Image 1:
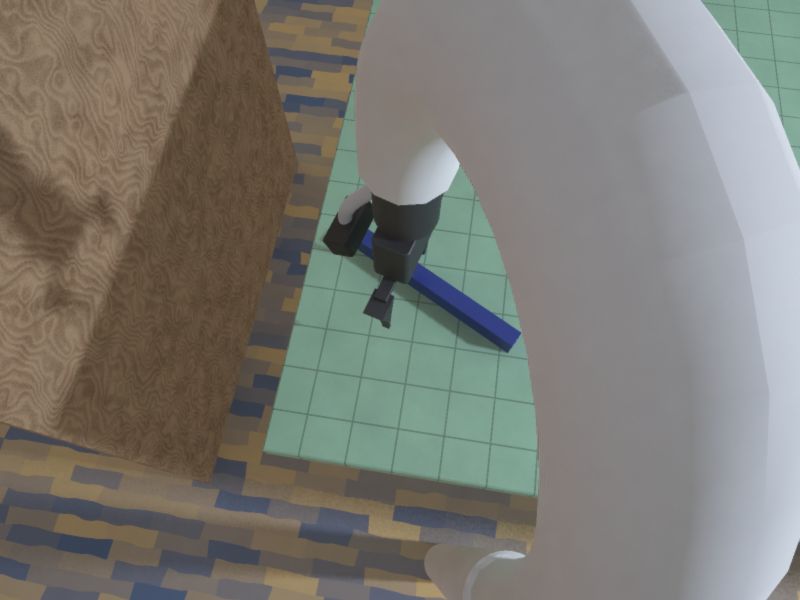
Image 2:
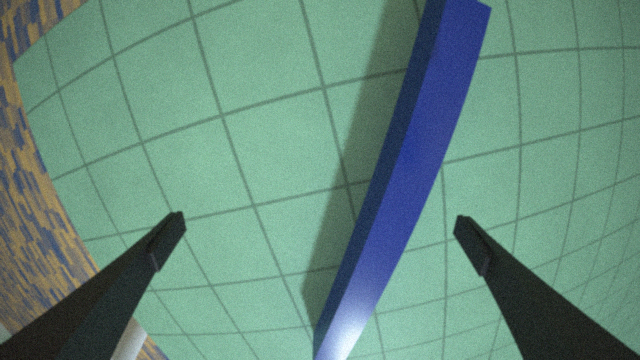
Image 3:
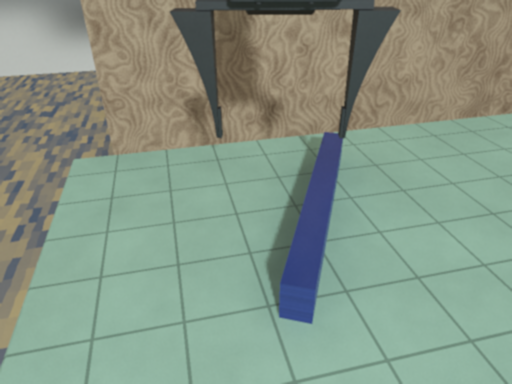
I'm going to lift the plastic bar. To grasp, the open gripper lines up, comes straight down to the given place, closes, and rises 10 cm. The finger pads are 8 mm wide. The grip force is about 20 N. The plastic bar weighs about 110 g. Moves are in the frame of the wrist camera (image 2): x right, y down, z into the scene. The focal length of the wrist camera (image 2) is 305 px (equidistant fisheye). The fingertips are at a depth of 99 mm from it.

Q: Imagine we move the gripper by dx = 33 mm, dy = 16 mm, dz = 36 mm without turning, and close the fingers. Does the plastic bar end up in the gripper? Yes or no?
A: No

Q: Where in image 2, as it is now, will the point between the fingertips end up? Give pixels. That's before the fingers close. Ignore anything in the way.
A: (391, 247)

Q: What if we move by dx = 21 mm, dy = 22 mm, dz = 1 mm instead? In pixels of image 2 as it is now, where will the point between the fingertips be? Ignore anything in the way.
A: (379, 285)

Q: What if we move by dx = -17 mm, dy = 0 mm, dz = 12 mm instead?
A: (273, 220)

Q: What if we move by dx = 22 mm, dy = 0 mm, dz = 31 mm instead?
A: (371, 214)

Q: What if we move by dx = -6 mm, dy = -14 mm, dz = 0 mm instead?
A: (301, 183)

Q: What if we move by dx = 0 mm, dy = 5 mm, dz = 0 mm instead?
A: (319, 238)
